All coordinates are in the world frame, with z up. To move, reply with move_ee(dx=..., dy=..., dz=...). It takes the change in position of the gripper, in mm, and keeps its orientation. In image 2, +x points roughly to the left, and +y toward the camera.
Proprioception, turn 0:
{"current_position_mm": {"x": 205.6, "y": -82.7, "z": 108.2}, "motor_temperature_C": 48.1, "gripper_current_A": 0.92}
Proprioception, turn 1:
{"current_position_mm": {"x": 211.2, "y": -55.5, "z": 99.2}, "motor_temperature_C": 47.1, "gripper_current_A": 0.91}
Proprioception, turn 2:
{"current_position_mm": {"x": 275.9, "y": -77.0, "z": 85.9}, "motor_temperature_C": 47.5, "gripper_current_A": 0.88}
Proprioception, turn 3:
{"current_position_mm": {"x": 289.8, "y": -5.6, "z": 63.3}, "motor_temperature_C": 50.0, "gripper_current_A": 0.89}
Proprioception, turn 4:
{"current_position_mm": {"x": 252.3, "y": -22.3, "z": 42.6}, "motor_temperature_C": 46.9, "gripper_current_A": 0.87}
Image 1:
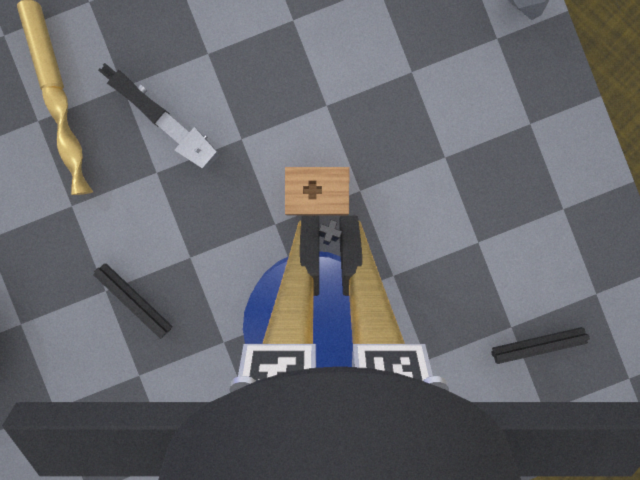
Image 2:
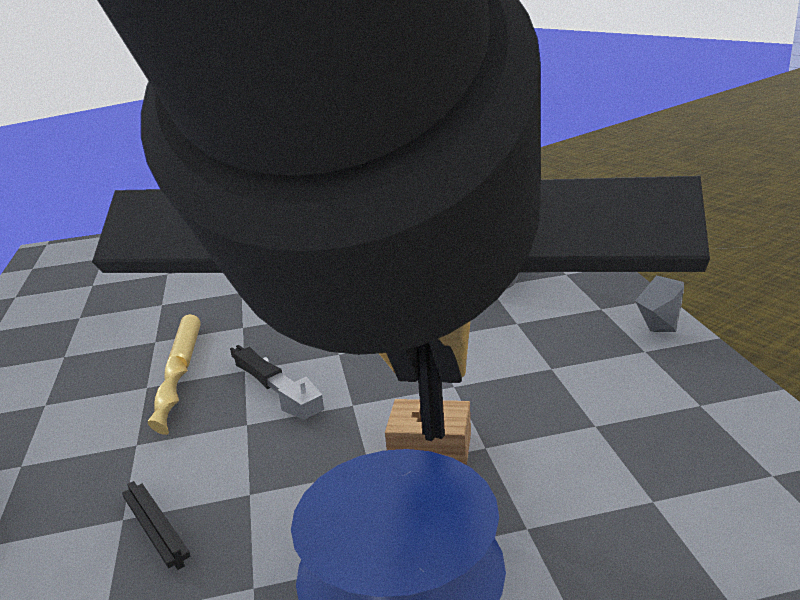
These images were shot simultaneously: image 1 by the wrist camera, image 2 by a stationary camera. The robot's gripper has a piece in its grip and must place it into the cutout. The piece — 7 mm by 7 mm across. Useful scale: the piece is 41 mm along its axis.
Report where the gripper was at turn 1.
{"x": 211.2, "y": -55.5, "z": 99.2}

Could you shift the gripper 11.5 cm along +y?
move_ee(dx=0.0, dy=115.0, dz=0.0)

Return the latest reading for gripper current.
0.87 A
